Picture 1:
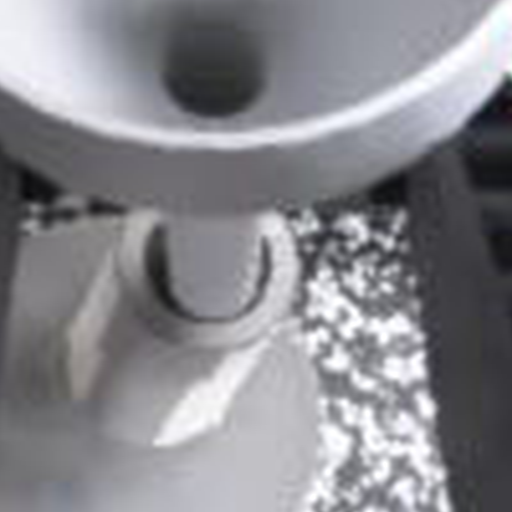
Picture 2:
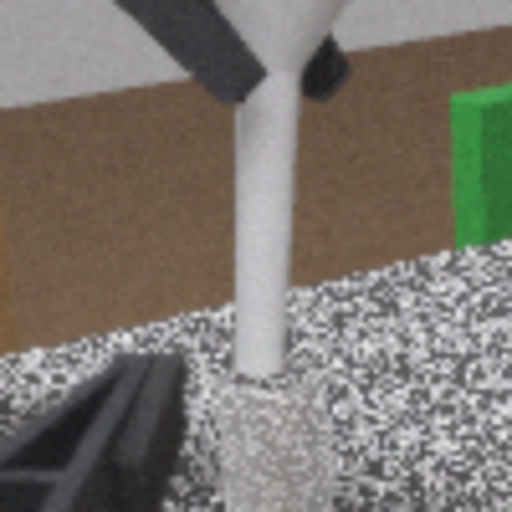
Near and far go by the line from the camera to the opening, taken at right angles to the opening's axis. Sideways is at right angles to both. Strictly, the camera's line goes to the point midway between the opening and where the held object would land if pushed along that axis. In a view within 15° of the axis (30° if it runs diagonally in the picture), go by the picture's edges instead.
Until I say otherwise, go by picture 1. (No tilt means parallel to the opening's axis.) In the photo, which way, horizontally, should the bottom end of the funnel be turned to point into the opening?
Left
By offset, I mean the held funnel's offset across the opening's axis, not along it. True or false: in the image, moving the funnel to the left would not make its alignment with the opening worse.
True
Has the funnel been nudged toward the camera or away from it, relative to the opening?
Toward it
